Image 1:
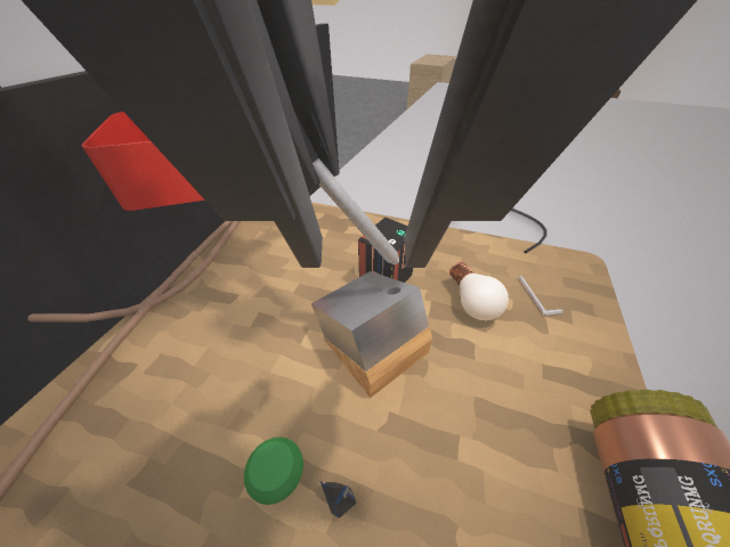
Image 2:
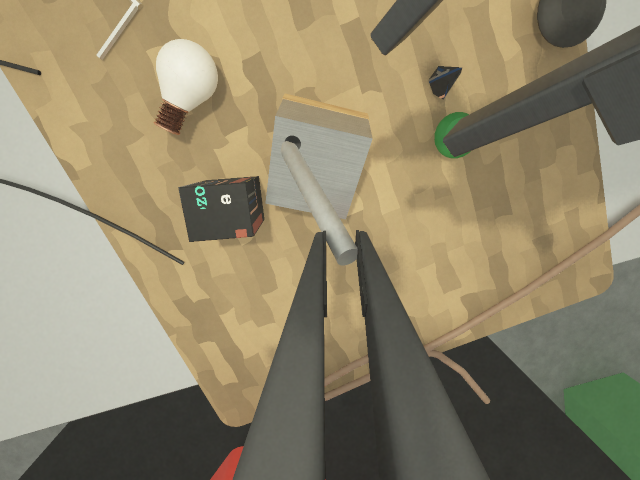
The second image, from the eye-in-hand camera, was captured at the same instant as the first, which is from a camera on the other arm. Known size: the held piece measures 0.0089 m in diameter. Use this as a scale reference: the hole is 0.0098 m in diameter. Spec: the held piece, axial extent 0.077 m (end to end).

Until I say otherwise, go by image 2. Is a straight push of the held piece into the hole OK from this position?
No. Tilt the held piece's back end 25° left, pivoting on its tip. Move the held piece 3.1 mm right and 8.1 mm farther from the camera. Then guide it straight in.
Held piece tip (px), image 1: (396, 262)
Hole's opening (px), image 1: (393, 291)
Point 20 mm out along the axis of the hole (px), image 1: (386, 264)
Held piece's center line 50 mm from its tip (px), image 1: (346, 203)
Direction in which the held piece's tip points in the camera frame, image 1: [0.61, 0.63, 0.48]
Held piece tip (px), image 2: (286, 145)
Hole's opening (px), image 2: (292, 143)
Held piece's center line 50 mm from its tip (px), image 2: (321, 208)
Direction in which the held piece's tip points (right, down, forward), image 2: [-0.36, -0.71, 0.60]
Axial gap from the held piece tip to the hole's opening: 22.6 mm
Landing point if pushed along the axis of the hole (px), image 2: (291, 128)
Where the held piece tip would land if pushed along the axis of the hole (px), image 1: (404, 292)

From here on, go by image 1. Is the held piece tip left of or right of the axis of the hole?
Right
